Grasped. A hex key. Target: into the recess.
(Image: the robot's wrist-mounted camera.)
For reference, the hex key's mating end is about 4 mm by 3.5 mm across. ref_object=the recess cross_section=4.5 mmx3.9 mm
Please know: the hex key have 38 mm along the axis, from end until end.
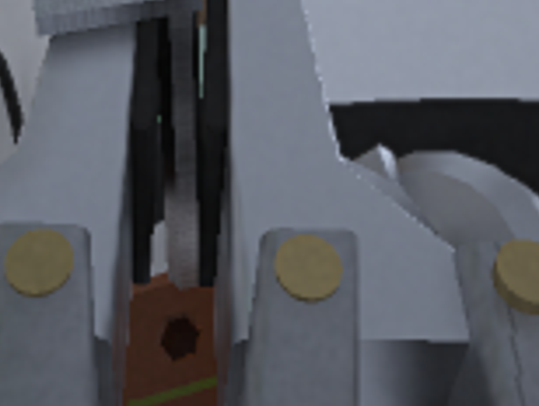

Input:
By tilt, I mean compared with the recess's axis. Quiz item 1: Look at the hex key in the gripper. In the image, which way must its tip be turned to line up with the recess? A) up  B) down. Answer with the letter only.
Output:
A
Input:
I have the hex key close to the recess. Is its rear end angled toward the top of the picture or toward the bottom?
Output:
Top
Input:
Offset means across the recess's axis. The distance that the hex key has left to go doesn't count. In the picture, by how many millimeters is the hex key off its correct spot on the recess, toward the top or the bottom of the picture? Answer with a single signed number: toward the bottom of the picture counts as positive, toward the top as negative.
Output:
-4.1 mm
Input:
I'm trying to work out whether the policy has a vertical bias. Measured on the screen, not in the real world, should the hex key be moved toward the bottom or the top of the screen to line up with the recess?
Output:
Bottom
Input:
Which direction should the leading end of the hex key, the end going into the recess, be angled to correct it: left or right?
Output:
right
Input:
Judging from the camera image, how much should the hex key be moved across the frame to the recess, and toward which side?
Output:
2.0 mm toward the left
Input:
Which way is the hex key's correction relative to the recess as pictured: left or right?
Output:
Left
